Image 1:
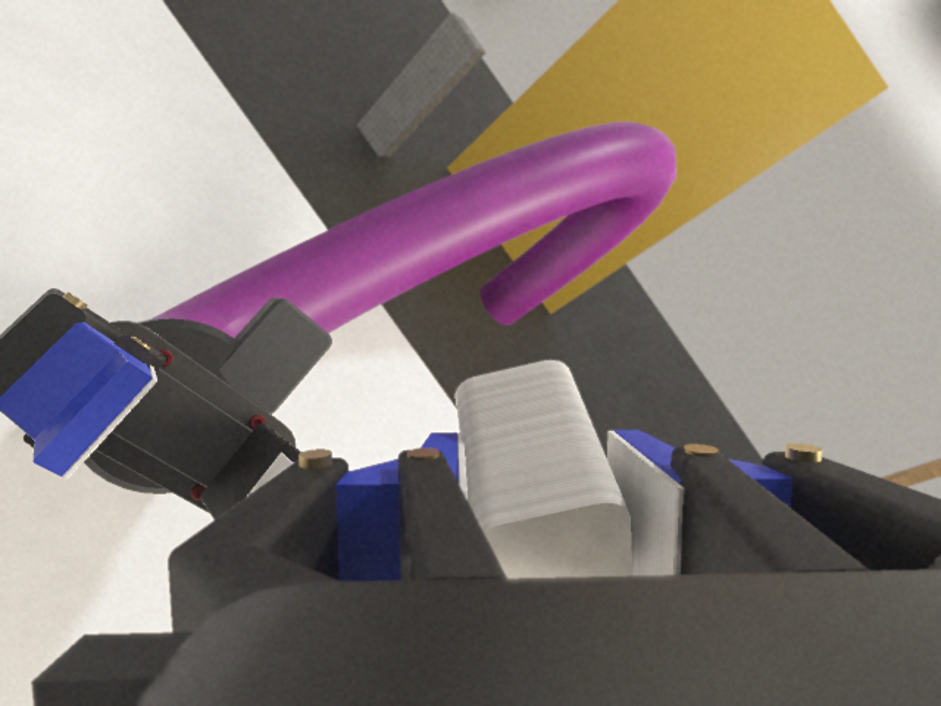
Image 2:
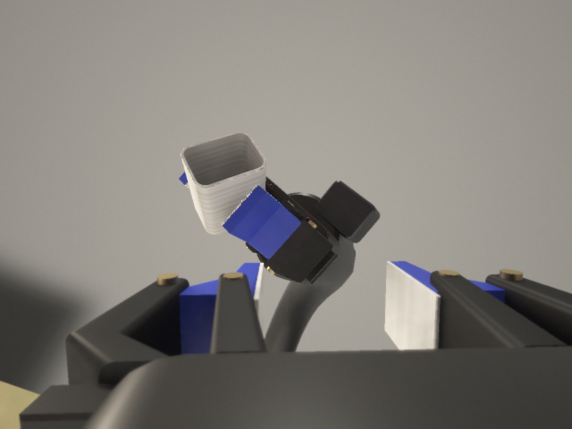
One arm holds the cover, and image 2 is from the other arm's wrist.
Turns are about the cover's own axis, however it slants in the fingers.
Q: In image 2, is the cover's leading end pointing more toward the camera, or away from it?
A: Toward
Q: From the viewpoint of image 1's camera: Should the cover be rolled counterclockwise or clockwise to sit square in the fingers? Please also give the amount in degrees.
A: Clockwise, 13°
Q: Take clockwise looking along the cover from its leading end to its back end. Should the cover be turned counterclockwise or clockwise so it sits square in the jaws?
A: Counterclockwise
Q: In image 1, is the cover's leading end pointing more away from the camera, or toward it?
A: Away
